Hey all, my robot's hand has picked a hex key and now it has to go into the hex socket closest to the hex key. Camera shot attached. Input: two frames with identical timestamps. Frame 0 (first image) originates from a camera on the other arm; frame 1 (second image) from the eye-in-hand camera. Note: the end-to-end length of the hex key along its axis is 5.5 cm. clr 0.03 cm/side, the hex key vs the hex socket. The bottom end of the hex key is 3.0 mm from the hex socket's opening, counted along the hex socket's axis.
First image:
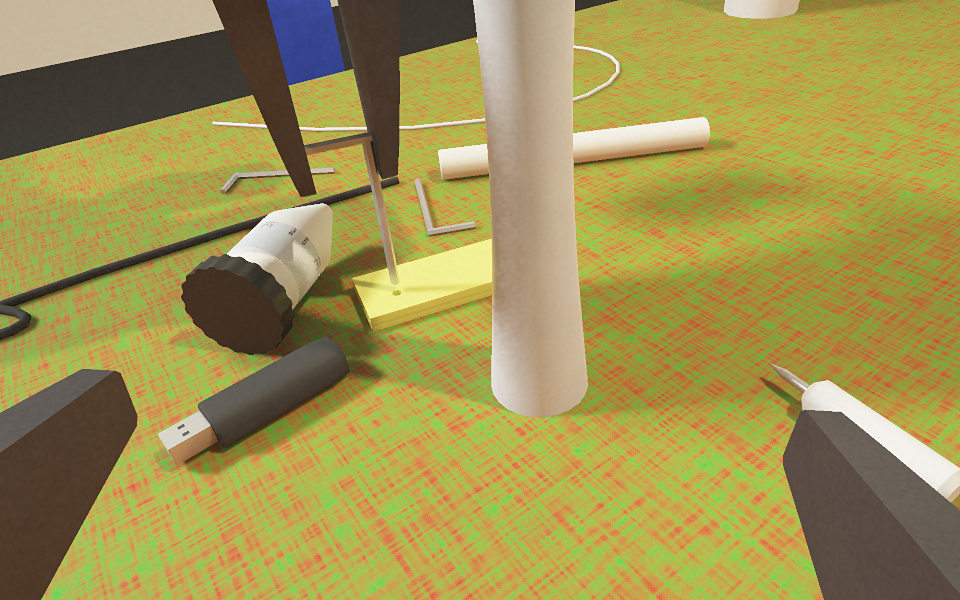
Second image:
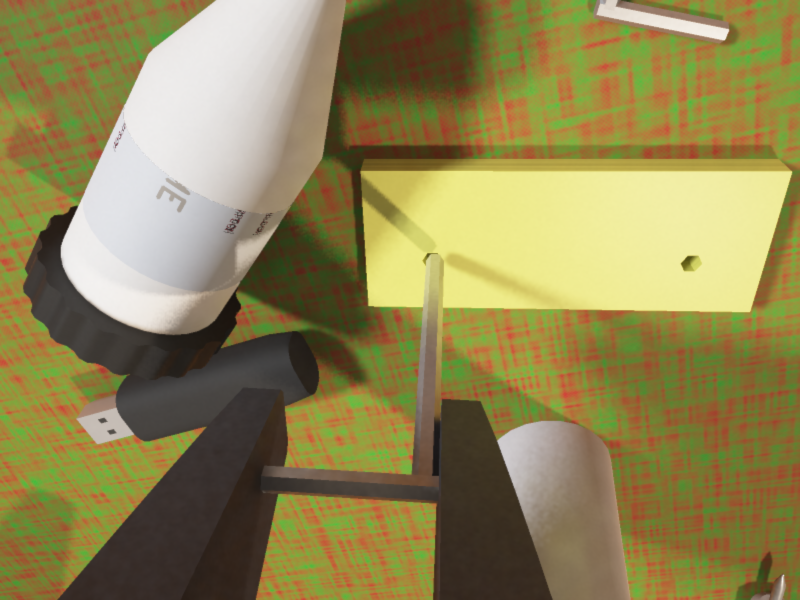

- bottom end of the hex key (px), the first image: [395, 282]
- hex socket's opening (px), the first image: [396, 292]
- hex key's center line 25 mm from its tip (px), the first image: [382, 220]
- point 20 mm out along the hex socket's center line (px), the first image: [386, 244]
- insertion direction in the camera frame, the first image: [0.08, 0.80, 0.59]
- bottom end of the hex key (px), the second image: [435, 260]
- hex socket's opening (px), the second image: [432, 260]
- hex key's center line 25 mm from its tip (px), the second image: [431, 342]
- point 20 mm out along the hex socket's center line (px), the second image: [429, 322]
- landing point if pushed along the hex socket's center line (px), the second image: [435, 252]
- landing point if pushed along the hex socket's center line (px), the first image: [396, 289]
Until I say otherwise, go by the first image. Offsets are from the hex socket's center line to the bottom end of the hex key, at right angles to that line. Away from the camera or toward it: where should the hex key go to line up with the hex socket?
Toward it
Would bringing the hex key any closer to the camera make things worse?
No
